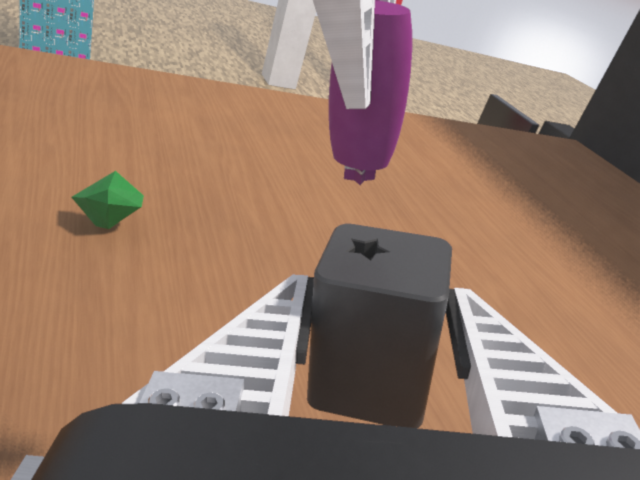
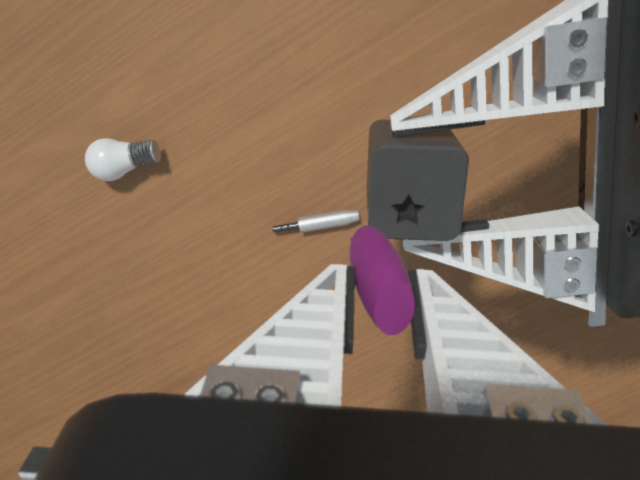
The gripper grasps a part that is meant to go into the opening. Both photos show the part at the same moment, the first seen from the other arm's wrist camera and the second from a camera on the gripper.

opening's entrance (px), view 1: (366, 248)
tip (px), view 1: (358, 177)
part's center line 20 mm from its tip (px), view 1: (366, 106)
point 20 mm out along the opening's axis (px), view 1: (375, 173)
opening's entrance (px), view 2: (407, 211)
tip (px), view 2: (362, 241)
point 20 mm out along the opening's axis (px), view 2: (413, 235)
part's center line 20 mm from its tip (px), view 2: (375, 268)
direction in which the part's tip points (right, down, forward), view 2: [-0.10, -0.36, 0.93]
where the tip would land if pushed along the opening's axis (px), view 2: (362, 226)
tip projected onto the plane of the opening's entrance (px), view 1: (354, 219)
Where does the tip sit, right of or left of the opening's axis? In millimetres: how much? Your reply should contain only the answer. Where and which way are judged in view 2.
14.8 mm left
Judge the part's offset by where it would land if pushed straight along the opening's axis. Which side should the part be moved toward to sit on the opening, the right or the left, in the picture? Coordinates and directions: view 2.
right
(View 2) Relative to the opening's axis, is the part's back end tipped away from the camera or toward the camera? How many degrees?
0°
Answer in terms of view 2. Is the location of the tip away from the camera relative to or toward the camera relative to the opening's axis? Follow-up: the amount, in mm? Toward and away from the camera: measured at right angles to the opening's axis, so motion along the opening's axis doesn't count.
3.3 mm away
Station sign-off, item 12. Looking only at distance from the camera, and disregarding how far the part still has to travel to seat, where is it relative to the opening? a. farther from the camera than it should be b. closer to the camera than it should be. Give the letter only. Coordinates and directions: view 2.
a
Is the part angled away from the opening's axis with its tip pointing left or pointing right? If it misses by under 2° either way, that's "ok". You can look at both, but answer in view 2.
left
